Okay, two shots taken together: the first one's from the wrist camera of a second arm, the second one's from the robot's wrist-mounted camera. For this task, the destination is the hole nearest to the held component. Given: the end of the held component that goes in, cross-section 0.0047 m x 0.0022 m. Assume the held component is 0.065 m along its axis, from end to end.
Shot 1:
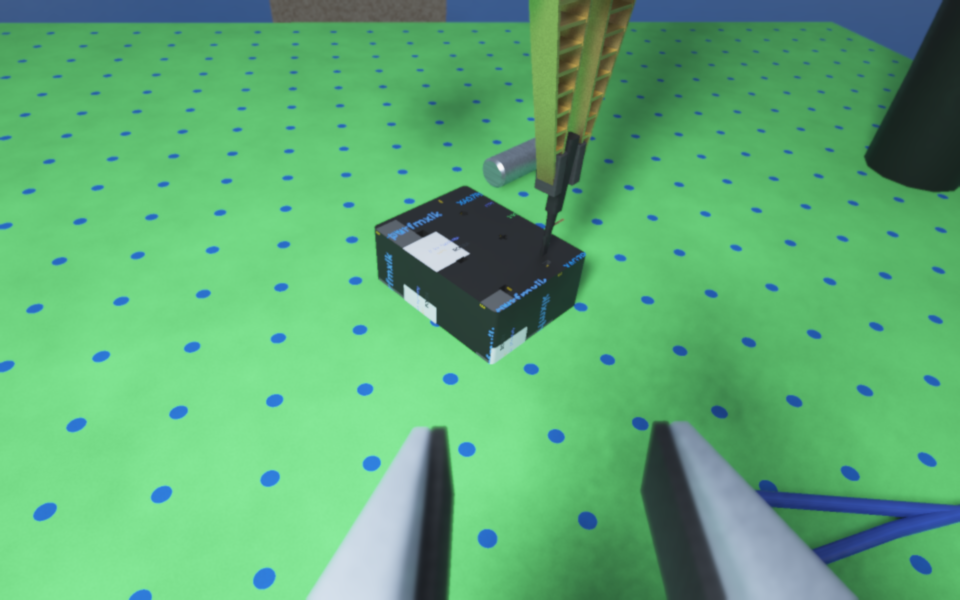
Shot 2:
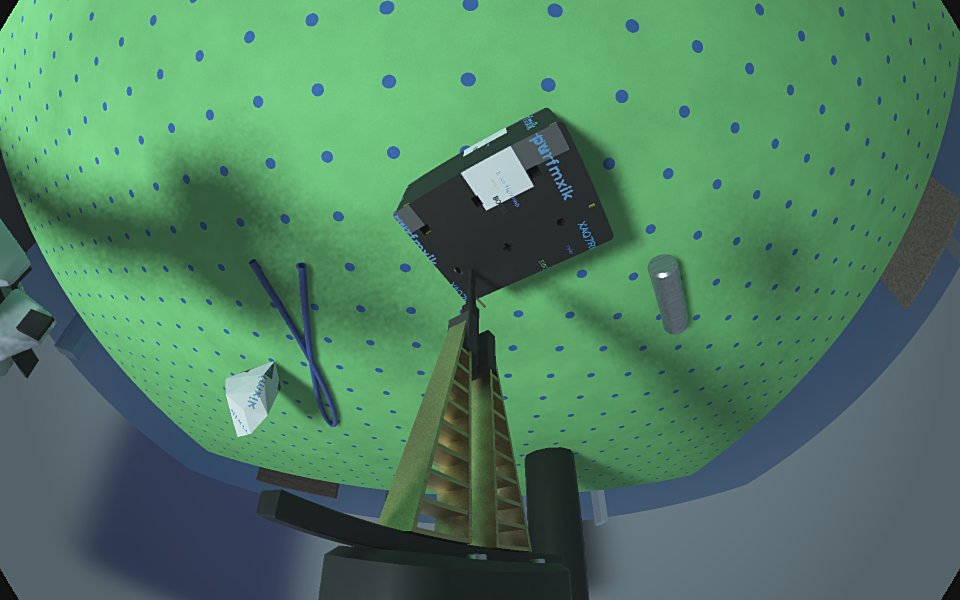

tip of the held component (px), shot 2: (472, 272)
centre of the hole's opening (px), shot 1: (546, 263)
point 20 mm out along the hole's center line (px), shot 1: (552, 230)
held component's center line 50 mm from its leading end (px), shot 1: (563, 166)
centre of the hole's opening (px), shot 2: (458, 270)
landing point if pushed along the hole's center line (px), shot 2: (472, 271)
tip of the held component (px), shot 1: (543, 253)

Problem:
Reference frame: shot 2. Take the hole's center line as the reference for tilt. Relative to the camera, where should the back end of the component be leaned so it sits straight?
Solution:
Toward the camera

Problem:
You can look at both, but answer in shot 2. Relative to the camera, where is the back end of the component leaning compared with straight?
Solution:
Away from the camera
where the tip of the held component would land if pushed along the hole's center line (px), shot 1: (543, 254)

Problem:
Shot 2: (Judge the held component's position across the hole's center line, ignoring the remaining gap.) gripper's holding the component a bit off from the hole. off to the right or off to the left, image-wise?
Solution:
to the right
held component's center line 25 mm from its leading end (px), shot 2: (470, 305)
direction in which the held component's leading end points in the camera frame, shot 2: [0.02, -0.71, 0.70]
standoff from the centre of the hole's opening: 0 mm
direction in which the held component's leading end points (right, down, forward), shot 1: [-0.12, 0.75, 0.65]
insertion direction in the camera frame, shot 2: [0.01, -0.68, 0.74]

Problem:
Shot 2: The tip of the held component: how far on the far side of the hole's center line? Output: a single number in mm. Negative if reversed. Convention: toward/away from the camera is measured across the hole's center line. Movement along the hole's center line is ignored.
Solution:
0
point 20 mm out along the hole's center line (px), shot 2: (456, 295)

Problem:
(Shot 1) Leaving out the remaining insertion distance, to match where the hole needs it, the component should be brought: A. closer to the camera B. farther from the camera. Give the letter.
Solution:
A

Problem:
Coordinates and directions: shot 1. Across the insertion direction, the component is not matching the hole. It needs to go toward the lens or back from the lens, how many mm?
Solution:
Toward the lens, 7 mm.
